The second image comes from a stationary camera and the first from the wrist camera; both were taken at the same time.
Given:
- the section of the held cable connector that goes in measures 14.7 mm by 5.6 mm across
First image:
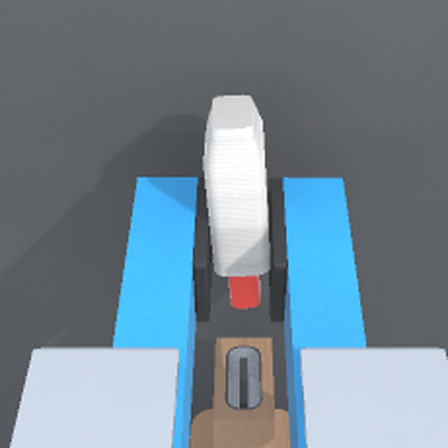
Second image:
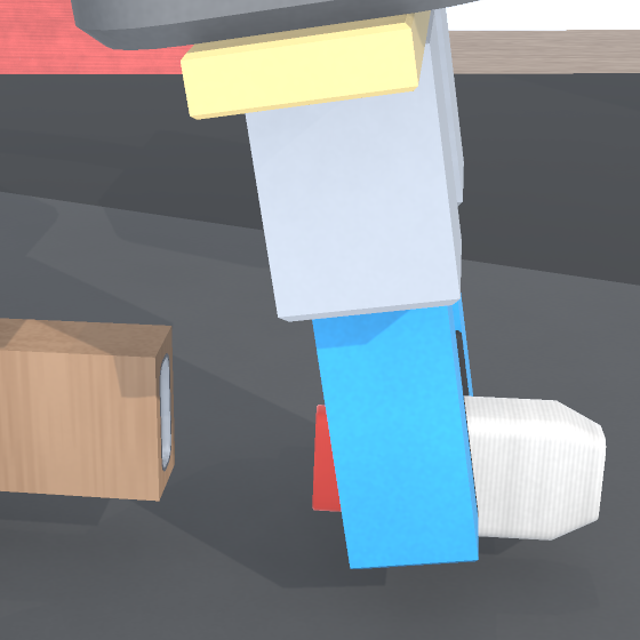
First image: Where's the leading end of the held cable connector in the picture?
(245, 283)
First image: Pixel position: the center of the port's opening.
(243, 376)
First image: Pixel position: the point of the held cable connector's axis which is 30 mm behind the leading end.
(235, 152)
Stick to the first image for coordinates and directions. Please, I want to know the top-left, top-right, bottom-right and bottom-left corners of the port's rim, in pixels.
(228, 347), (258, 347), (260, 407), (227, 407)
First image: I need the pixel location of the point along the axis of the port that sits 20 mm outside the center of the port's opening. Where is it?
(244, 305)
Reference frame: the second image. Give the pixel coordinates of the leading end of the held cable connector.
(314, 457)
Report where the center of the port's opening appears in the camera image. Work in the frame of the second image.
(165, 412)
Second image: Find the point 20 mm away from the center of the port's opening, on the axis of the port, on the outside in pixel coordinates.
(310, 420)
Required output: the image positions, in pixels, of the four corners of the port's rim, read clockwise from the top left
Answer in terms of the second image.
(168, 351), (171, 453), (162, 473), (159, 369)
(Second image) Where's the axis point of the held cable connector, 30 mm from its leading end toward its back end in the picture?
(536, 469)
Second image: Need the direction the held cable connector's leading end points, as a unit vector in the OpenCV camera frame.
[-0.99, -0.04, 0.09]
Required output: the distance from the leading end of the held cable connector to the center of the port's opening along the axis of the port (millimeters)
20.7 mm
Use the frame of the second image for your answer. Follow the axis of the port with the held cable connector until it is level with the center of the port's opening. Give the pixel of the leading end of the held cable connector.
(166, 449)
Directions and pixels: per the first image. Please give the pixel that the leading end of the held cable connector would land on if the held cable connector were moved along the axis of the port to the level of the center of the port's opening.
(244, 356)
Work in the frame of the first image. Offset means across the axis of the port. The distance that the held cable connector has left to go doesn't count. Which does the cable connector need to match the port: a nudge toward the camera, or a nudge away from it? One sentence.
It needs a nudge toward the camera.
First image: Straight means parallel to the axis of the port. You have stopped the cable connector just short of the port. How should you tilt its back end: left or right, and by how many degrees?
Right, 4°
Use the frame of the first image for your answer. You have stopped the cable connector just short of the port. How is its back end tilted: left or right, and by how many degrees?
Left, 4°
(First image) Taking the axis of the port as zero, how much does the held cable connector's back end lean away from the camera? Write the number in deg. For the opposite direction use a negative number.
+2
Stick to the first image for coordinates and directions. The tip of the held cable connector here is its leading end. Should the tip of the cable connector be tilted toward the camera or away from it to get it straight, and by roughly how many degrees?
Away from the camera, 2°
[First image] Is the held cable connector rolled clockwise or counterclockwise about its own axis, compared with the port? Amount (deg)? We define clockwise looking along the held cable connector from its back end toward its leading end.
0 degrees
